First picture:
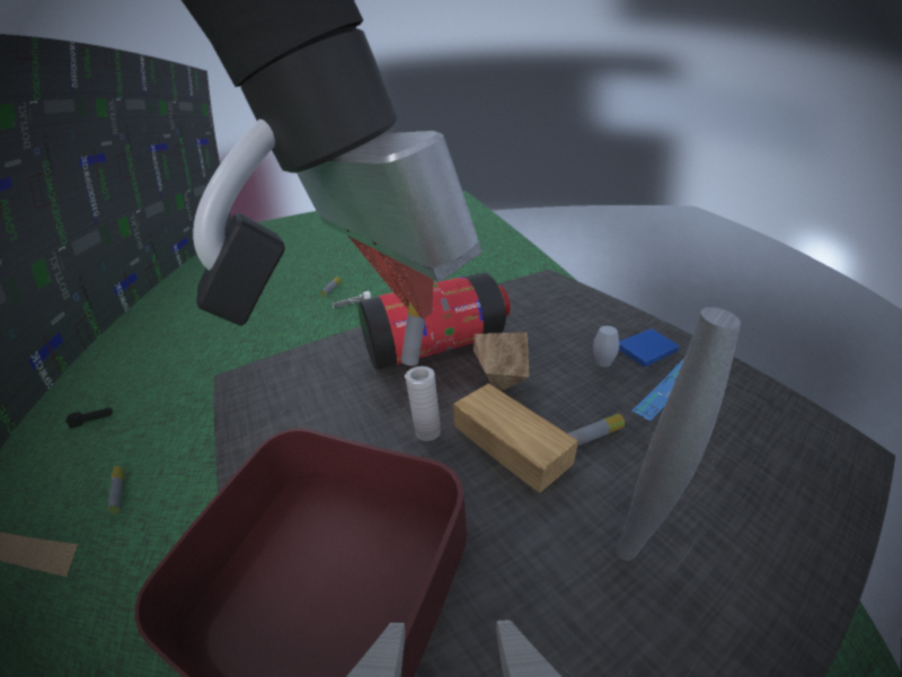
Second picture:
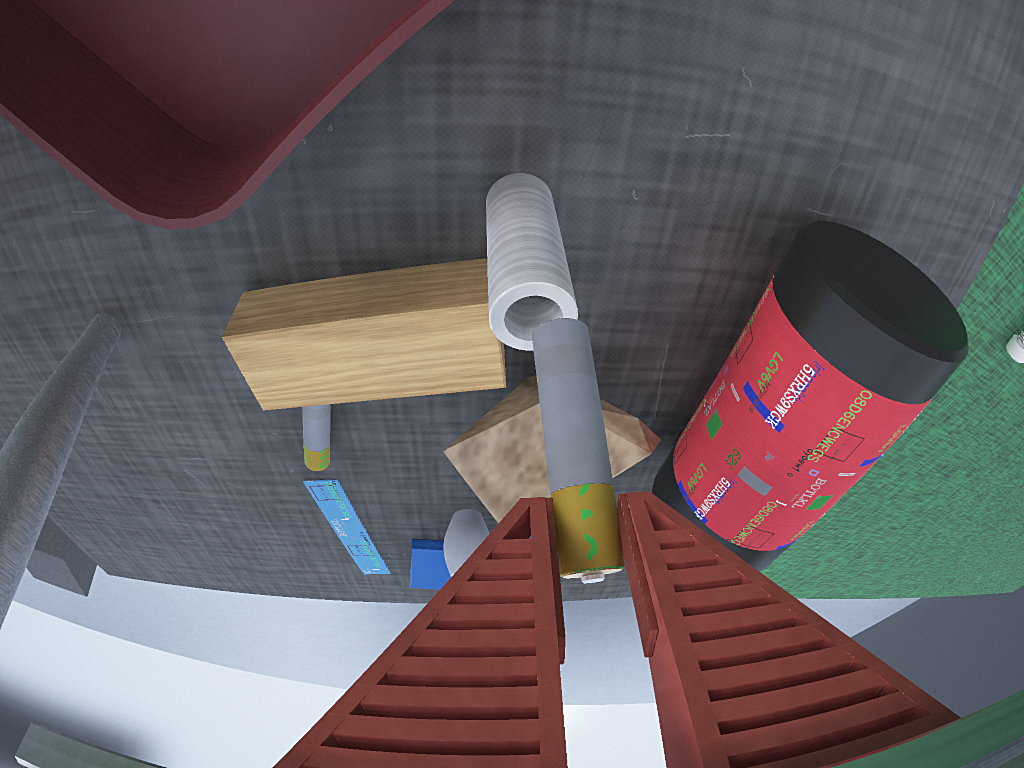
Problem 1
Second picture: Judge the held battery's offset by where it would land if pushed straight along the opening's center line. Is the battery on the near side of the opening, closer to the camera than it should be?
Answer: Yes
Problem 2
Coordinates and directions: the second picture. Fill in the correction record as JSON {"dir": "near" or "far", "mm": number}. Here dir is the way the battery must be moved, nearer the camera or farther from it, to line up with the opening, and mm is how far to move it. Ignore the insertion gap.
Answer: {"dir": "far", "mm": 3.0}
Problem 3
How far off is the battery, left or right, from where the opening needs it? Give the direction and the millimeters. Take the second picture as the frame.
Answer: 4.6 mm right
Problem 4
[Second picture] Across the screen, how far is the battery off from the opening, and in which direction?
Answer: 4.6 mm to the right
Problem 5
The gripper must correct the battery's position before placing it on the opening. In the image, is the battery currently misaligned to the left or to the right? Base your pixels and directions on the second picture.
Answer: To the right
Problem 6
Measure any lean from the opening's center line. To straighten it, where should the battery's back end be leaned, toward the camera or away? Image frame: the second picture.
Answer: It should be leaned toward the camera.
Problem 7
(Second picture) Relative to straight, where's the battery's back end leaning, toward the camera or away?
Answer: It's leaning away from the camera.
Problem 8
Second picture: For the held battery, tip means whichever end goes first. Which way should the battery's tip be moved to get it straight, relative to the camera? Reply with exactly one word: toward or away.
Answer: away
